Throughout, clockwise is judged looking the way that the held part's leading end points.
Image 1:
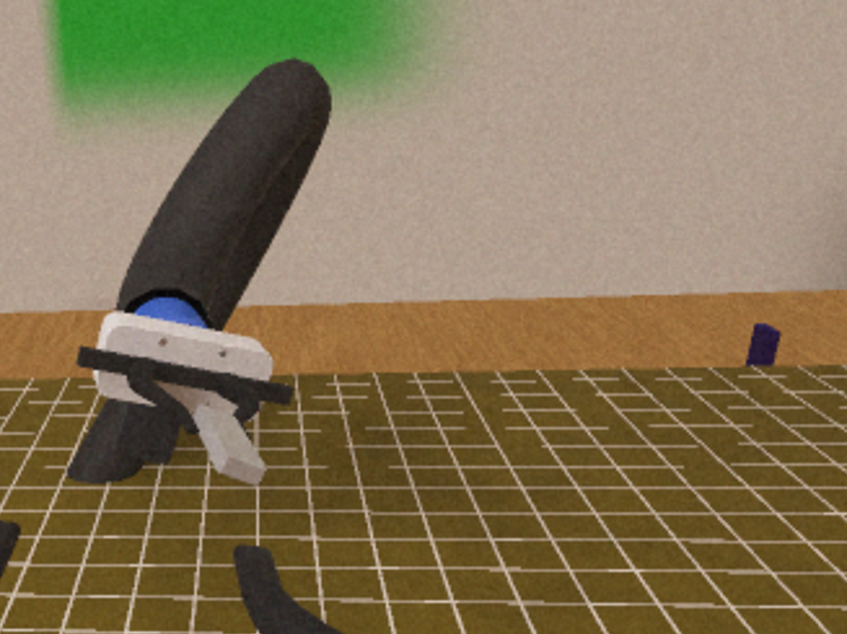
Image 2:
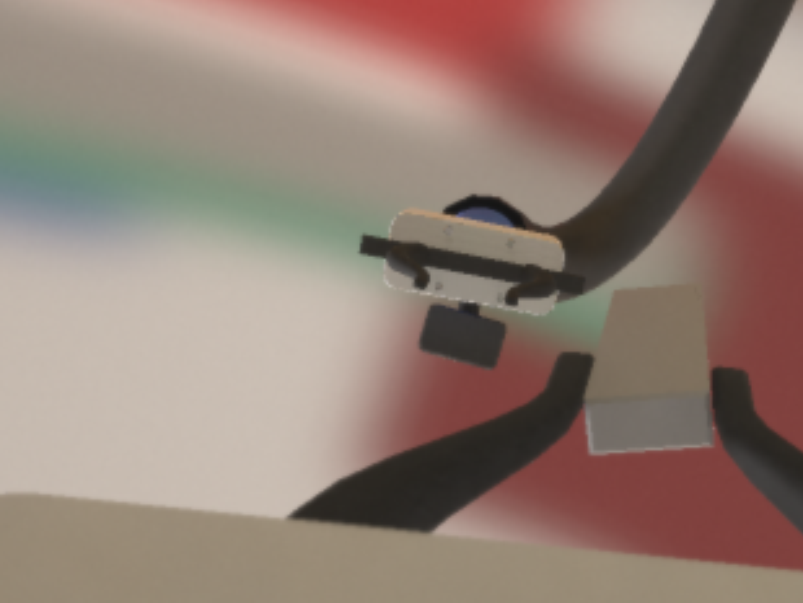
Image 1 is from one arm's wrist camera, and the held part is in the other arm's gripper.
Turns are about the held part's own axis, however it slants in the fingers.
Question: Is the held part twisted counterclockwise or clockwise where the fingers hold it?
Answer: counterclockwise
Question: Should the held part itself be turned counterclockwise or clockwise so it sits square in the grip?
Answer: clockwise
